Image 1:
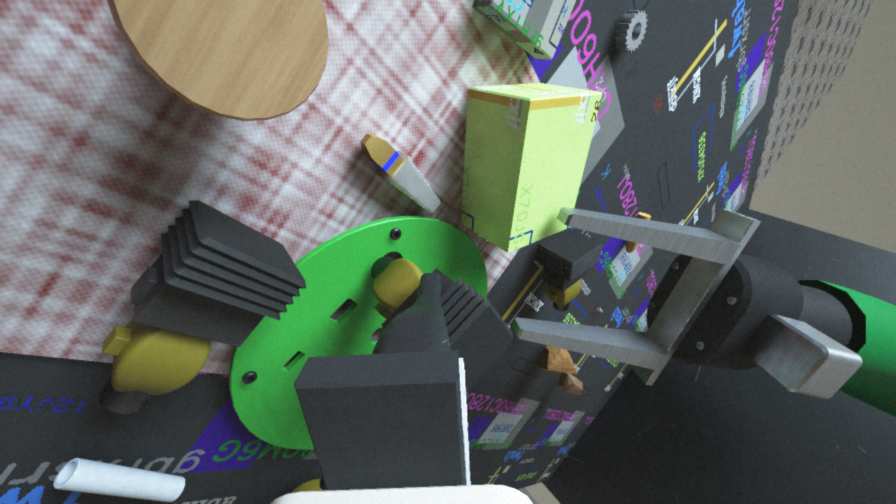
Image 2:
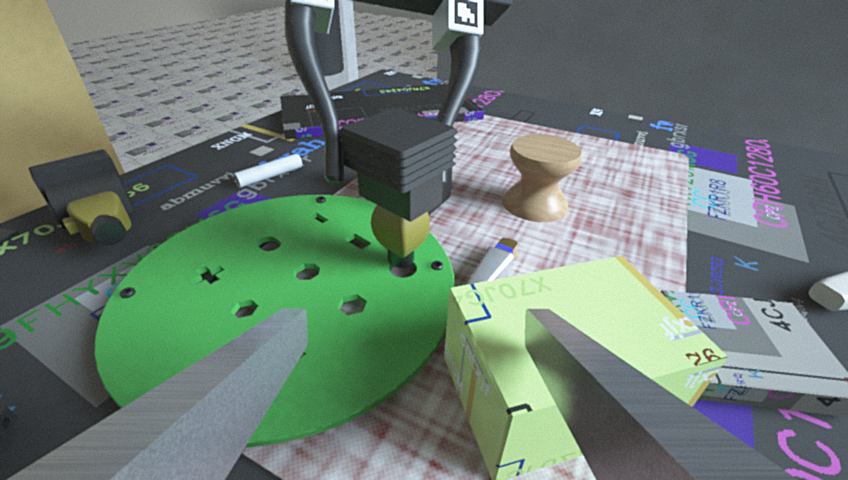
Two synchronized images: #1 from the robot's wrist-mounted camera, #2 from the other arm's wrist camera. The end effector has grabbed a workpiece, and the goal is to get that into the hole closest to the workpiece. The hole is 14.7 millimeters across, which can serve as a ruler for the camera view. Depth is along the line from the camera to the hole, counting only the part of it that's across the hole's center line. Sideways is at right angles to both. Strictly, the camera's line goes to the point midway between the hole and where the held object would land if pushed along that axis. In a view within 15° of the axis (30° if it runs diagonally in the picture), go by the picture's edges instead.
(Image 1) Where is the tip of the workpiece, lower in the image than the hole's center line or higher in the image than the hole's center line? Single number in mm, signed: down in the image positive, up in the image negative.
4.7

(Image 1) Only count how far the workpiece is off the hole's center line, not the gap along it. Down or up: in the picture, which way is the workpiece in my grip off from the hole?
down

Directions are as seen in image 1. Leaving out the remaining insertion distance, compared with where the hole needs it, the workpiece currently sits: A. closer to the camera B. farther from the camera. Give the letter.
A

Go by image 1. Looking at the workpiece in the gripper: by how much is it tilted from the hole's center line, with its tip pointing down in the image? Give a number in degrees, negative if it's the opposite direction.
0.0
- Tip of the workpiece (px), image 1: (382, 267)
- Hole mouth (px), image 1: (391, 263)
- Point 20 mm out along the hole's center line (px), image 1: (410, 282)
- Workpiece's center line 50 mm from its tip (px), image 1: (437, 323)
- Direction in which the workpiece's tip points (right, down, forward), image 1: [-0.59, -0.45, 0.67]
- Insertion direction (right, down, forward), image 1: [-0.59, -0.45, 0.67]
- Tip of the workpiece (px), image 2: (401, 259)
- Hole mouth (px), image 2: (403, 268)
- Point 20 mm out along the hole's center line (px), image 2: (402, 237)
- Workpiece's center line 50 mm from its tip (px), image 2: (399, 174)
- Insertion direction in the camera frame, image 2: [-0.02, 0.80, 0.60]
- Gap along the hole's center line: 1.5 mm
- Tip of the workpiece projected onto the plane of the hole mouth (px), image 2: (401, 261)
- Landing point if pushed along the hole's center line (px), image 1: (381, 266)

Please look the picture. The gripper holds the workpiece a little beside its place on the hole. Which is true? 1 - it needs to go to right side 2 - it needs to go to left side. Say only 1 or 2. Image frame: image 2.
1

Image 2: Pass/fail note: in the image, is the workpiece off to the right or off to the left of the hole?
Off to the left
